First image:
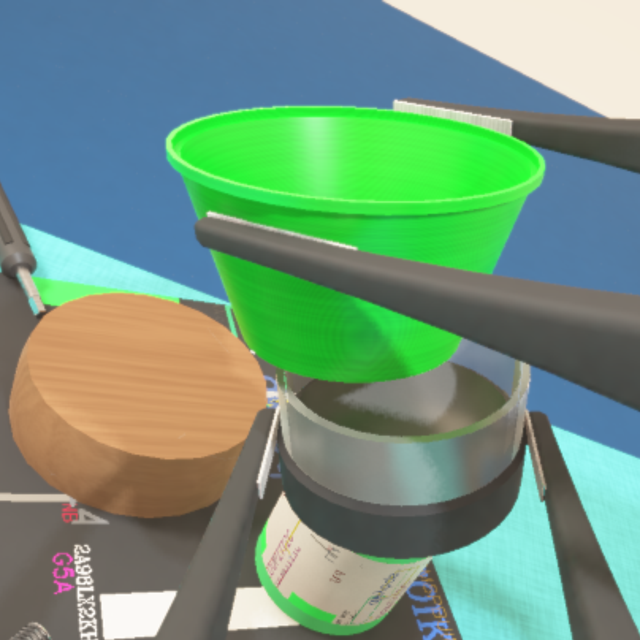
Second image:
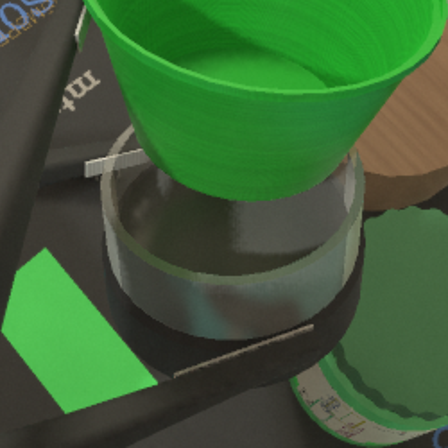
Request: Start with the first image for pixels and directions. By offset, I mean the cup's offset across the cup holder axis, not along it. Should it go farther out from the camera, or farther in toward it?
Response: Farther in toward the camera, 7.8 mm.
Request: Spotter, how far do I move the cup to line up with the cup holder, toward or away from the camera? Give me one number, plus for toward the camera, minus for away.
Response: +7.8 mm
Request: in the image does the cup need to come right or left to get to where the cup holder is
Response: right
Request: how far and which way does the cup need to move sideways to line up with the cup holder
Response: 11.6 mm right
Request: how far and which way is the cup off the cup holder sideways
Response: 11.6 mm left
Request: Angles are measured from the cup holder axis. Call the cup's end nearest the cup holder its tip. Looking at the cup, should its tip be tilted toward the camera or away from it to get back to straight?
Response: away
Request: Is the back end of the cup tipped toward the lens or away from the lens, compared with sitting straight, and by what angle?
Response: Away from the lens, 6°
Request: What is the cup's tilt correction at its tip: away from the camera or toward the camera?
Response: The tip needs 6° away from the camera.
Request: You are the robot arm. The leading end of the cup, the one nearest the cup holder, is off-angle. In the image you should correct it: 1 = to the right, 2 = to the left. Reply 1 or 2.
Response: 1
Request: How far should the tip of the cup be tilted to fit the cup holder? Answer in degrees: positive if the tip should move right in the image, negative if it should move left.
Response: +3°
